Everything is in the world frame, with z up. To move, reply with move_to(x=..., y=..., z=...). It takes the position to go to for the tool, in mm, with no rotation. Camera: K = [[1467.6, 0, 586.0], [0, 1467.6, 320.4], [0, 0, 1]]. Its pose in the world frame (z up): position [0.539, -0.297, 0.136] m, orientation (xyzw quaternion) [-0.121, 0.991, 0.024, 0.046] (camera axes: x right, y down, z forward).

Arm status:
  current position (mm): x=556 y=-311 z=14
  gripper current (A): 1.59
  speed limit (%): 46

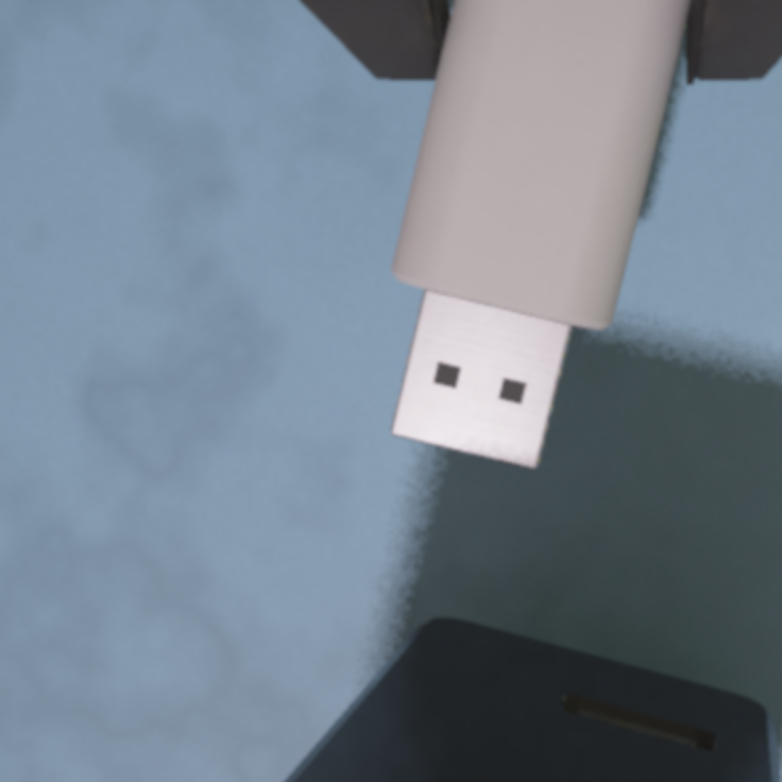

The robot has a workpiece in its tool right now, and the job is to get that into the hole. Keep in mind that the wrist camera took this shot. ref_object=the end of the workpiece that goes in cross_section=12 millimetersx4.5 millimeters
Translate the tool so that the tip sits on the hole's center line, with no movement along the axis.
move_to(x=537, y=-311, z=17)
